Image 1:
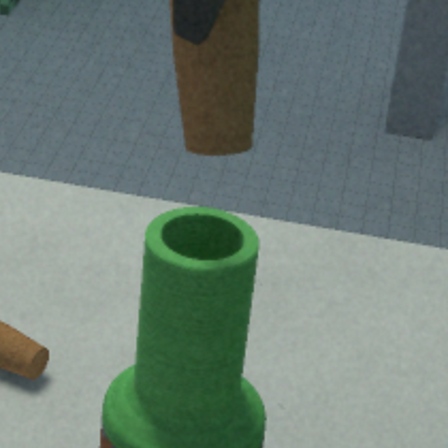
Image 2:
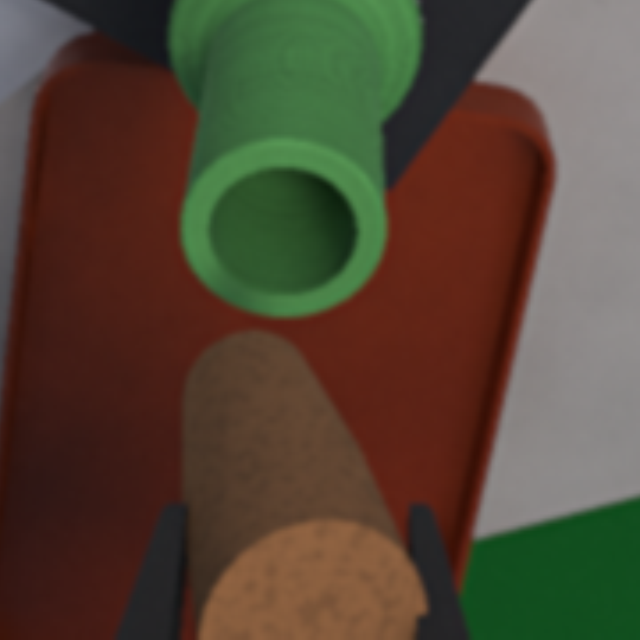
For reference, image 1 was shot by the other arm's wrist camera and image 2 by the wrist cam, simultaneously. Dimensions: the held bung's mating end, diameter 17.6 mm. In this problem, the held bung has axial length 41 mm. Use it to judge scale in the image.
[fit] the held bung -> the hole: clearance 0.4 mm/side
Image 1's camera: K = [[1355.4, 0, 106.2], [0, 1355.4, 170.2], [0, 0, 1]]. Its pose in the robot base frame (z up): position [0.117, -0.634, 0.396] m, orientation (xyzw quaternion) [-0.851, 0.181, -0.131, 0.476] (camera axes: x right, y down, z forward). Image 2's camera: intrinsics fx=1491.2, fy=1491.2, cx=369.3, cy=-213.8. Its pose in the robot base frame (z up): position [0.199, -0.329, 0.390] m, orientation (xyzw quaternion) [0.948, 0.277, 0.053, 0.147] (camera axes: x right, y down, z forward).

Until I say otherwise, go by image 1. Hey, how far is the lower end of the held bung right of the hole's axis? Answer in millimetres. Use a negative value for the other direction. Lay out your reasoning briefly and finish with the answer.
Leading end at [218, 147], hole at [202, 236]
Gap along the axis ≈ 24.9 mm
Pushed straight in, it lands at [208, 247]
Its miss has a component of 6.8 px right
Scale that way ≈ 4.6 px/mm
Offset = 6.8 / 4.6 = 1.5 mm
Answer: 1.5

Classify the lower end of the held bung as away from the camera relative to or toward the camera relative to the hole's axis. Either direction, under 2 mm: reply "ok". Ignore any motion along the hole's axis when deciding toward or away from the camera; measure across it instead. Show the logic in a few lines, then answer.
Image 1: leading end at [218, 147], hole at [202, 236]
Image 2: leading end at [248, 394], hole at [283, 232]
Let g be the gap along the axis, d the offset away from image 1's camera, and s the offset to the right in image 1
s ≈ 1.5 mm
In image 1 it looks 18.7 mm out along the axis: 0.84 g + 0.55 d = 18.7
In image 2 it looks -2.7 mm across the axis (right is positive): 0.88 d + 0.48 s = -2.7
Solving: g = 24.8 mm, d = -3.9 mm
Answer: Toward

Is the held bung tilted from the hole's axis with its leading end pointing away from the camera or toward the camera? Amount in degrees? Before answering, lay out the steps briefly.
If it were straight, the held bung would be seen about 60° from end-on
It's seen about 77° from end-on
Its rear end leans 77 - 60 = 17° away from the camera, so its leading end points toward the camera
Answer: 17° toward

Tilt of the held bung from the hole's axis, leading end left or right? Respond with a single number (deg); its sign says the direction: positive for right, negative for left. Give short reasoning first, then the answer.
Leading end at [218, 147]
20 mm back along its center line: [215, 52]
If it were straight, that would be at [228, 60]
The difference has a component of 13.0 px left
At about 4.97 px/mm, that's 13.0 / 4.97 = 2.6 mm
Its rear end leans asin(2.6 / 20) = 7° that way, so its leading end points right
Answer: 7
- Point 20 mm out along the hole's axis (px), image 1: [210, 157]
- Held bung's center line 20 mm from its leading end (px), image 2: [275, 493]
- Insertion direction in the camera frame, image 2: [-0.02, -0.31, 0.95]
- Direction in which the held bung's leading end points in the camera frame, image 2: [-0.21, -0.07, 0.97]
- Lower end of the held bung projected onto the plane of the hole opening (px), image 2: [260, 253]
